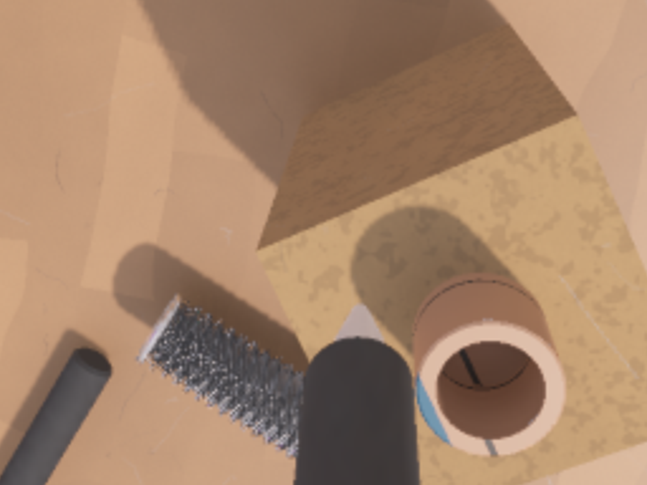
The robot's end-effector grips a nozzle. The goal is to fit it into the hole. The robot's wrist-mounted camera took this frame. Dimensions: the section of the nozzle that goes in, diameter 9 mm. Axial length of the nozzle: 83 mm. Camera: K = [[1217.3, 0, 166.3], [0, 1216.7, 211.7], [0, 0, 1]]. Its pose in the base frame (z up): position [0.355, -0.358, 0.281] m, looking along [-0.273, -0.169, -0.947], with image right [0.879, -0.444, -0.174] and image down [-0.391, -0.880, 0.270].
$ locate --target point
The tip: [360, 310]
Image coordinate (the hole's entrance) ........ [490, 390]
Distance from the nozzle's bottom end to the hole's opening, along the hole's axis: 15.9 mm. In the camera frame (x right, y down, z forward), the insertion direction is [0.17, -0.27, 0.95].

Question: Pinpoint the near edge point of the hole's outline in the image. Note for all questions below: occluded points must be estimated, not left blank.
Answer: [487, 340]
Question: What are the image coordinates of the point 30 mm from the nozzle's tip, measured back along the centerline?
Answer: [357, 438]
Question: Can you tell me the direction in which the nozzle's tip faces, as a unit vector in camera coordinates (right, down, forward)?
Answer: [0.16, -0.34, 0.93]
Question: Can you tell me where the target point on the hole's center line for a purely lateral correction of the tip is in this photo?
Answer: [500, 444]
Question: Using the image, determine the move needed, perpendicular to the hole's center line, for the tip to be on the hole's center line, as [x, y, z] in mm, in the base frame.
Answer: [8.4, -22.3, 0.0]
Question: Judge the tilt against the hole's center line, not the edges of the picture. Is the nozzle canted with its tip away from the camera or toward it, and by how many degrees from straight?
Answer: Tip toward the camera, 4°
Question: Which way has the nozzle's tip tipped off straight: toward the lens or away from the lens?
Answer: Toward the lens, by 4°.
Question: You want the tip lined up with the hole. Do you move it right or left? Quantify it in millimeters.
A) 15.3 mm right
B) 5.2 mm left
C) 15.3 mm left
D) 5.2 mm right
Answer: A
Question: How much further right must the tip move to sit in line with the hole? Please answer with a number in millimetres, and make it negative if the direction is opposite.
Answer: 15.3
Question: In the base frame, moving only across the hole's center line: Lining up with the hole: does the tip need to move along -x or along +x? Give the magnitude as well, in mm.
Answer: +x, 8.4 mm
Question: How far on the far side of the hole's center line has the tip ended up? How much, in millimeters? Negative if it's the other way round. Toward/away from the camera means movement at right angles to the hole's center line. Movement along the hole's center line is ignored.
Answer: -18.2
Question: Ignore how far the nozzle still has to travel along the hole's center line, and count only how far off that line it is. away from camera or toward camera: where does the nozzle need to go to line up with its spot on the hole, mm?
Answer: away from camera, 18.2 mm
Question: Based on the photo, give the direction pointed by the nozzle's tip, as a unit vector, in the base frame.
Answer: [0.02, 0.07, -1.00]
